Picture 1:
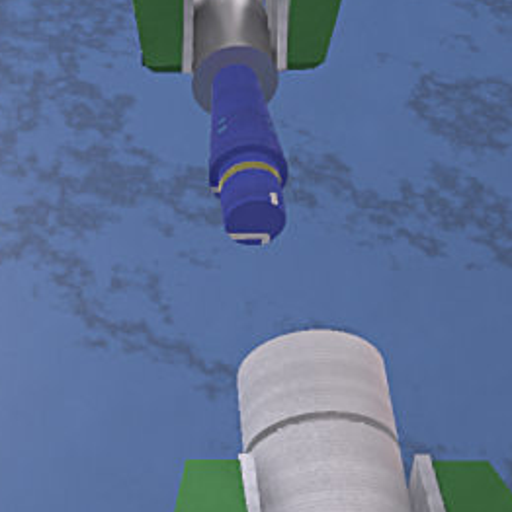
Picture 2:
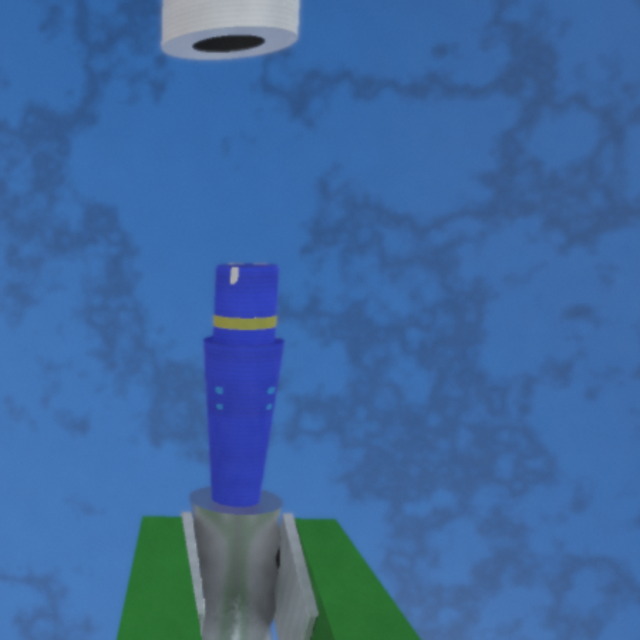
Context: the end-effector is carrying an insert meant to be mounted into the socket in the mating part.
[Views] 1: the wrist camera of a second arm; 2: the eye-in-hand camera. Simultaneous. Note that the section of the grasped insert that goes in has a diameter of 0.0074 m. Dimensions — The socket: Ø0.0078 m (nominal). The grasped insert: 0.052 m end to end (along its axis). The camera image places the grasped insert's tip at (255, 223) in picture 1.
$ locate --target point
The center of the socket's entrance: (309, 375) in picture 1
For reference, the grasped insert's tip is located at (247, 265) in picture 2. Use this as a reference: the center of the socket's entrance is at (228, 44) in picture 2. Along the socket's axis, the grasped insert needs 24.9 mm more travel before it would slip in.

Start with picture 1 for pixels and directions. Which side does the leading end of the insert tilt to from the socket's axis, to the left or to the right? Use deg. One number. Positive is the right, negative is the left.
1

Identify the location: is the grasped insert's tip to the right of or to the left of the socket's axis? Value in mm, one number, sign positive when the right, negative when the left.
-3.8

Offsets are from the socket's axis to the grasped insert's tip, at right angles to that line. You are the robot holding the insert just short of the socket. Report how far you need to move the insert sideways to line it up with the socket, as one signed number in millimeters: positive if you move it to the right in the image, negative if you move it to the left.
+3.8 mm

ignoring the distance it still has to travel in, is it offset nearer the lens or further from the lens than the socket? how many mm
further from the lens, 1.6 mm

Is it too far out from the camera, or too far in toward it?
Too far out from the camera, 1.6 mm.

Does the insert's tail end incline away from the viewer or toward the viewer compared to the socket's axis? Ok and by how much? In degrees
away, 5 degrees
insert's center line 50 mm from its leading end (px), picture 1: (223, 6)
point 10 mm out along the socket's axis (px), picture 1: (300, 304)
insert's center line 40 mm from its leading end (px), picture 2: (231, 572)
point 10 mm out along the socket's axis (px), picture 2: (225, 134)
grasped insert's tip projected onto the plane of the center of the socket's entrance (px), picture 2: (255, 47)
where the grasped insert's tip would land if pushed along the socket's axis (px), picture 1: (274, 388)

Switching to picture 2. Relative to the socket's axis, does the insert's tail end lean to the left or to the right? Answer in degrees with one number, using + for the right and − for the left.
-1

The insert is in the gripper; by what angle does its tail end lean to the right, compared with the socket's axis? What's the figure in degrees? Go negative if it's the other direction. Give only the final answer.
-1

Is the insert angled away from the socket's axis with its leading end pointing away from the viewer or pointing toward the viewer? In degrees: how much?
toward, 5 degrees

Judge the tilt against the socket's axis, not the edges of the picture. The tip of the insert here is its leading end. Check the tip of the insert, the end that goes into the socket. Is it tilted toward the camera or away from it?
Toward the camera

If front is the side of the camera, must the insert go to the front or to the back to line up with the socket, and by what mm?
To the front, 2.8 mm.

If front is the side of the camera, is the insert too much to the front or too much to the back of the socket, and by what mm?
Too much to the back, 2.8 mm.
